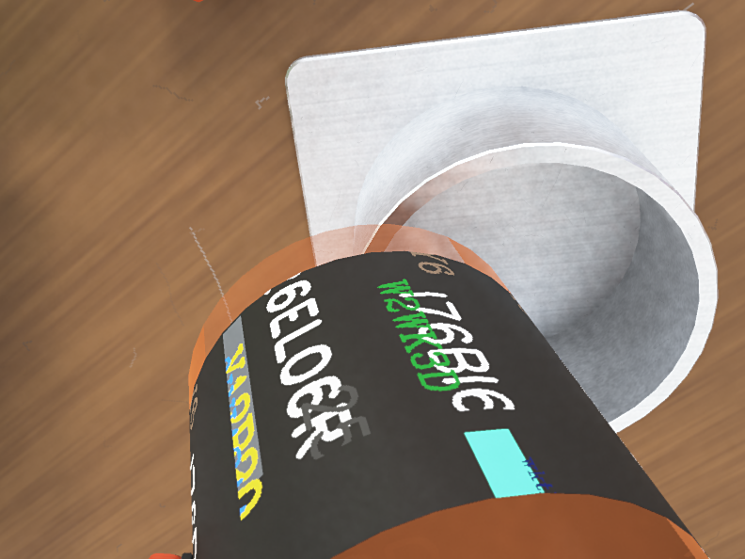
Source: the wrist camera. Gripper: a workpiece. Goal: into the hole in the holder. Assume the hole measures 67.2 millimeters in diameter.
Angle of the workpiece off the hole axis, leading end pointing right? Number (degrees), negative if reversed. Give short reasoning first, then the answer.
Leading end at (358, 369)
30 mm back along its center line: (397, 482)
If it were straight, that would be at (354, 481)
The difference has a component of 42.1 px right
At about 6.17 px/mm, that's 42.1 / 6.17 = 6.8 mm
Its tail end leans asin(6.8 / 30) = 13° that way, so its leading end points left
Final answer: -13
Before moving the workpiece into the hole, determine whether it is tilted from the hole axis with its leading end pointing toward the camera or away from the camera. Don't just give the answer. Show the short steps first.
If it were straight, the workpiece would be seen about 36° from end-on
It's seen about 39° from end-on
Its tail end leans 39 - 36 = 3° away from the camera, so its leading end points toward the camera
Final answer: Toward
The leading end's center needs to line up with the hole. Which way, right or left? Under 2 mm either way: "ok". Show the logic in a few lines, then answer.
Leading end at (358, 369), hole at (530, 315)
Gap along the axis ≈ 12.4 mm
Pushed straight in, it lands at (359, 333)
Its miss has a component of 171.5 px left
Scale that way ≈ 4.83 px/mm
Offset = 171.5 / 4.83 = 35.5 mm
Final answer: Right
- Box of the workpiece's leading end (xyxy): [200, 229, 506, 487]
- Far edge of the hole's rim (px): (541, 441)
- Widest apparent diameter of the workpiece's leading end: 314 px
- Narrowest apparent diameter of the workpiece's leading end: 248 px
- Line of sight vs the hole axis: 34 deg
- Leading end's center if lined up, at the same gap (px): (542, 350)
